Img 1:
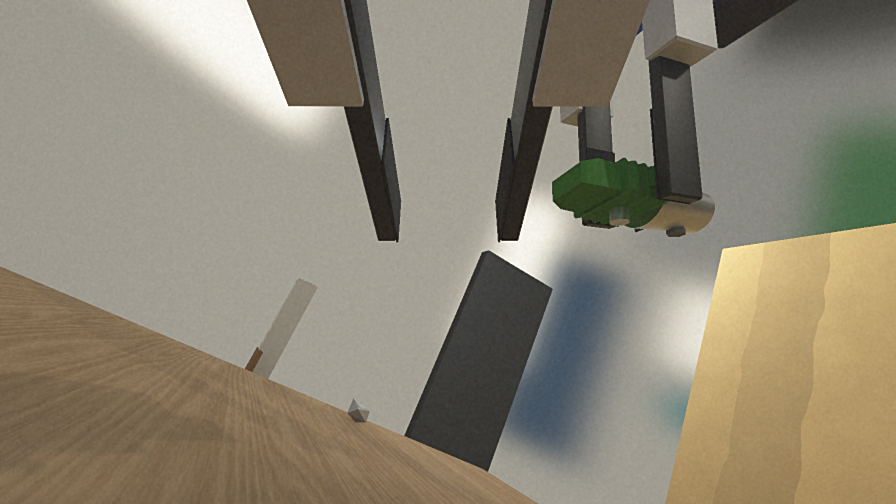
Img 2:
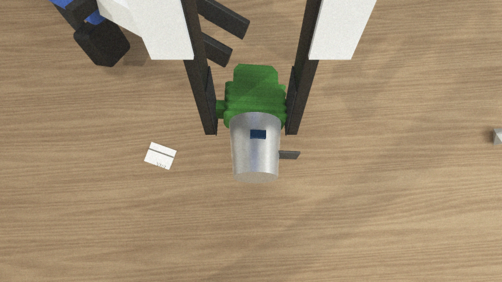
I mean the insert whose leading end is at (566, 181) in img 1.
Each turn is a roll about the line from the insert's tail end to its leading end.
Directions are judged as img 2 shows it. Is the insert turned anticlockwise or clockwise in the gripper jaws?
Clockwise
